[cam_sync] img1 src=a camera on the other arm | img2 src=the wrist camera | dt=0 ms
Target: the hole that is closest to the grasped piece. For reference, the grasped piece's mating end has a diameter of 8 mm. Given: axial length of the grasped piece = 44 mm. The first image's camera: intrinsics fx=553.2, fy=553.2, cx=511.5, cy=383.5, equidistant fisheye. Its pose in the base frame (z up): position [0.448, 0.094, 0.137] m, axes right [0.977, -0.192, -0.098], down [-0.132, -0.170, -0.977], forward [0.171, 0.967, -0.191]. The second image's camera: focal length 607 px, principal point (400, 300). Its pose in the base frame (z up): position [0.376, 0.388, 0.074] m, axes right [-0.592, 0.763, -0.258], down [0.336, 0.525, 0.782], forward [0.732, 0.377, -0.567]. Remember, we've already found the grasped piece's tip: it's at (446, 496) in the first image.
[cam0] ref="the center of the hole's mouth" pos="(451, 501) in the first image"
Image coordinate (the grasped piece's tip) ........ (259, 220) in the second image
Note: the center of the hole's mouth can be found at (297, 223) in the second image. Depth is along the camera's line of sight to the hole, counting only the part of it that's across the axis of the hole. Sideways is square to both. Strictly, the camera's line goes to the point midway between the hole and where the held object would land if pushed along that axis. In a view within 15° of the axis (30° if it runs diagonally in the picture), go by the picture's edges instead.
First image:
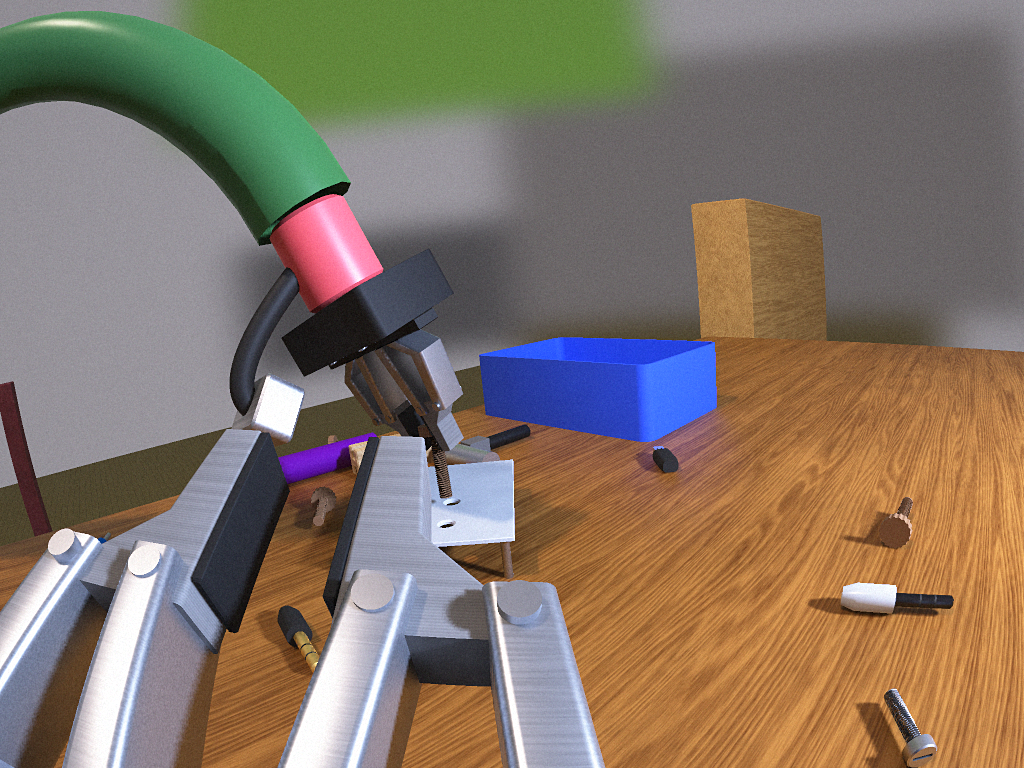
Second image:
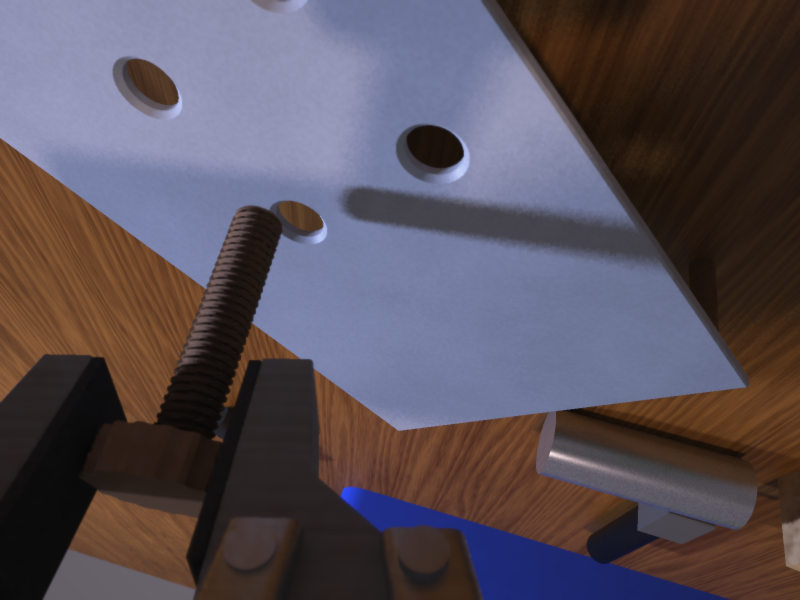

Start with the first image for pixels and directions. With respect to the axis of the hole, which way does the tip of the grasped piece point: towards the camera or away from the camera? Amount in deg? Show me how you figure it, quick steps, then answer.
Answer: If it were straight, the grasped piece would be seen about 68° from end-on
It's seen about 75° from end-on
Its tail end leans 75 - 68 = 7° away from the camera, so its tip points towards the camera
So: towards, 7 deg
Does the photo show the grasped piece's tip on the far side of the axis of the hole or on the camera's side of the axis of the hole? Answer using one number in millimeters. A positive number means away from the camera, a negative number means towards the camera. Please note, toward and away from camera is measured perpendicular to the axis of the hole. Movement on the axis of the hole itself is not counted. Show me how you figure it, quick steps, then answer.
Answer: The first image: tip at (446, 496), hole at (451, 501)
The second image: tip at (259, 220), hole at (297, 223)
Let g be the gap along the axis, d the offset away from the first image's camera, and s the offset to the right in the first image
s ≈ -2.8 mm
In the first image it looks 3.5 mm out along the axis: 0.92 g + 0.38 d = 3.5
In the second image it looks -5.6 mm across the axis (right is positive): 0.97 d - 0.25 s = -5.6
Solving: g = 6.5 mm, d = -6.5 mm
So: -6.5
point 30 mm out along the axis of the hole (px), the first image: (445, 455)
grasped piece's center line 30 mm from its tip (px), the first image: (437, 447)
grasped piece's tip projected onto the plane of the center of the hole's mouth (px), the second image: (274, 193)
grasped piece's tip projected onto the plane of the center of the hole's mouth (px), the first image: (447, 506)
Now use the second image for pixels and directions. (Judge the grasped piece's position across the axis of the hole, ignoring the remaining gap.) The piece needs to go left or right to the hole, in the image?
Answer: Right
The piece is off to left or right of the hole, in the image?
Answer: Left
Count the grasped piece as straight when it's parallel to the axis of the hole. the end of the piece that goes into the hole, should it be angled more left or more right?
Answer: right
